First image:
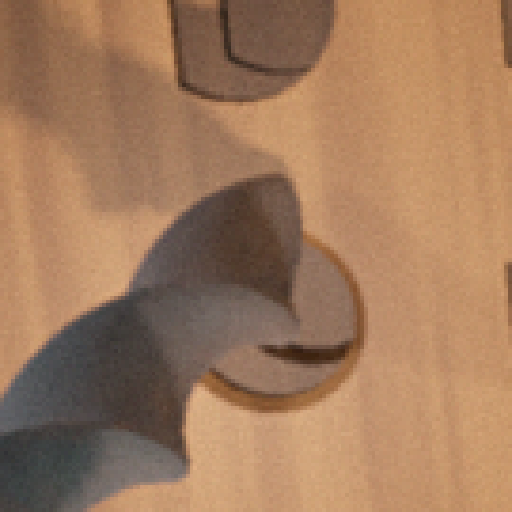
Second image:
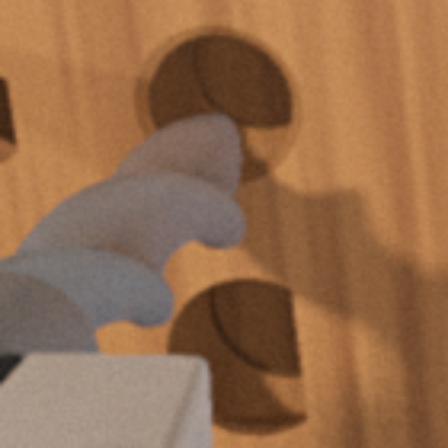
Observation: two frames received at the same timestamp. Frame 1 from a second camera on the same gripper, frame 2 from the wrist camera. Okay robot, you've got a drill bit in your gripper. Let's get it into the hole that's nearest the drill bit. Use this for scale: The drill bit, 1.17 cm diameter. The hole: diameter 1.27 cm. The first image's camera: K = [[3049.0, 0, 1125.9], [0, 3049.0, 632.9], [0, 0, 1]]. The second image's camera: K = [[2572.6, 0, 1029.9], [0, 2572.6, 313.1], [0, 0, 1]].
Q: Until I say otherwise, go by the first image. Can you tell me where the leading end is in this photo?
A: (265, 248)

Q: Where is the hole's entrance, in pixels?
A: (266, 318)

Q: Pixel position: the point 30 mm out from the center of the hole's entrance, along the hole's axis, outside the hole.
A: (175, 412)

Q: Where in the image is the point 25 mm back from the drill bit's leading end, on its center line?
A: (173, 347)

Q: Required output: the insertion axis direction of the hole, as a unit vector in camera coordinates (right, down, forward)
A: [-0.07, -0.30, 0.95]

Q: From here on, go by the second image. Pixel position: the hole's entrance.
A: (218, 106)

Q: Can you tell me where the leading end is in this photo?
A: (208, 176)

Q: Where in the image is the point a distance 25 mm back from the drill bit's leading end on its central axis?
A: (148, 231)

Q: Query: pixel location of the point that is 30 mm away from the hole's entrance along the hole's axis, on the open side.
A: (129, 194)

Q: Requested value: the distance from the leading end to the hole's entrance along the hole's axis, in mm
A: 2.5

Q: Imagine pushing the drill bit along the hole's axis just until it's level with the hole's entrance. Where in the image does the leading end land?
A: (215, 169)

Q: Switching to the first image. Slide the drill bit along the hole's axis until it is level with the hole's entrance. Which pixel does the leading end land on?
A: (272, 241)

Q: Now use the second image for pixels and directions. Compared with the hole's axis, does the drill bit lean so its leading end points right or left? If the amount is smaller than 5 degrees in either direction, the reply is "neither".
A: neither

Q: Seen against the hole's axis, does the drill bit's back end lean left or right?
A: Right

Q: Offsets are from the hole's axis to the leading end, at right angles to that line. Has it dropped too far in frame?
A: Yes

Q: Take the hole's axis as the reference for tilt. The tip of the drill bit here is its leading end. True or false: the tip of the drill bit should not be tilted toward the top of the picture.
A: False

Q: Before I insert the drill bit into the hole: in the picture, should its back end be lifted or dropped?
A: Dropped

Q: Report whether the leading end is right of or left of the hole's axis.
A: Left

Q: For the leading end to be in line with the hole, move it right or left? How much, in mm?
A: 0.9 mm right

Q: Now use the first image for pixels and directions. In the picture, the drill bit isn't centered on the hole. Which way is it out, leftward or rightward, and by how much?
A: Rightward, 0.9 mm

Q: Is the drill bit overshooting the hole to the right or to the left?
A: right

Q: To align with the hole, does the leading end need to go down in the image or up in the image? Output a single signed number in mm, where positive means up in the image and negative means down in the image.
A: -5.8

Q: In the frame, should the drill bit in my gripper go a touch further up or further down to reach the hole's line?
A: down
